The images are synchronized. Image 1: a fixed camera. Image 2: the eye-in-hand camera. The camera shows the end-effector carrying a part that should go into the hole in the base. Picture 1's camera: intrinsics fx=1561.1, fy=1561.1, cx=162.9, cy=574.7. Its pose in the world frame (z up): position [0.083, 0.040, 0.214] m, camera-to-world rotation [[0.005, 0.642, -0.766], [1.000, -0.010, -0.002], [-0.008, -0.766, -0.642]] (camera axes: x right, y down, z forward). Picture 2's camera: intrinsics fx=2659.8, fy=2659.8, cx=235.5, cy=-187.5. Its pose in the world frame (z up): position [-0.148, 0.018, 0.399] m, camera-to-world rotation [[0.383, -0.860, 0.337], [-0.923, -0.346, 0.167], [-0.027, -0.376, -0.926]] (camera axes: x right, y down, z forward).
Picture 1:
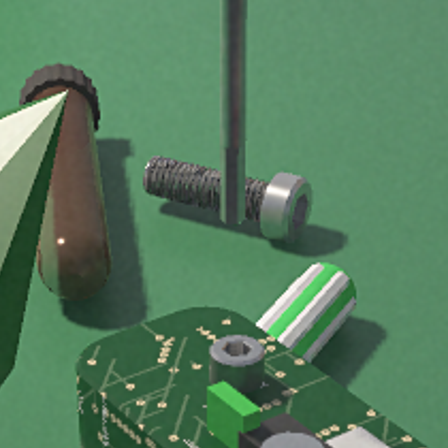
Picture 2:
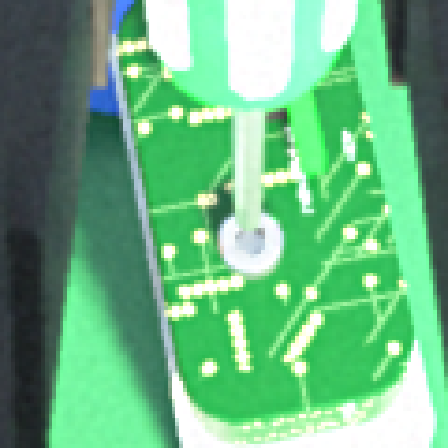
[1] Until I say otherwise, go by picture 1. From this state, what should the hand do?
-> Twist the part 11.2 degrees counterclockwise, as seen from its top. Move the part 1.0 mm right and 1.6 mm closer to the camera. Then push it straight in.
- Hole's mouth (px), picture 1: [237, 348]
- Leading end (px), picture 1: [232, 220]
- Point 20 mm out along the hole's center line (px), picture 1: [241, 204]
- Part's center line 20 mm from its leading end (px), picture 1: [233, 60]
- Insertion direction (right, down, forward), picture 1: [0.01, 0.77, 0.64]
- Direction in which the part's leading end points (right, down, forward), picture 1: [0.03, 0.76, 0.65]
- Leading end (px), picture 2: [248, 218]
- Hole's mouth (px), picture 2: [250, 238]
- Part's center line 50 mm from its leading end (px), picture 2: [247, 81]
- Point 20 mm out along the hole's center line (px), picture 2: [245, 194]
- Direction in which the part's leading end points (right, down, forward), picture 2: [0.01, 0.38, 0.92]
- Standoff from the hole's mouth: 17.2 mm
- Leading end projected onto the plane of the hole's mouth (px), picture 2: [252, 255]
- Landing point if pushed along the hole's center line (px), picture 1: [230, 341]
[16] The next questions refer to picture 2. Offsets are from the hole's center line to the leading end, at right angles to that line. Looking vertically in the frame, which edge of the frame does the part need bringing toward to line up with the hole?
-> The top edge
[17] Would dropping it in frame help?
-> No
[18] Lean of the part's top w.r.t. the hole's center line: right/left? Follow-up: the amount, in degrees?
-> Right, 1.2 degrees
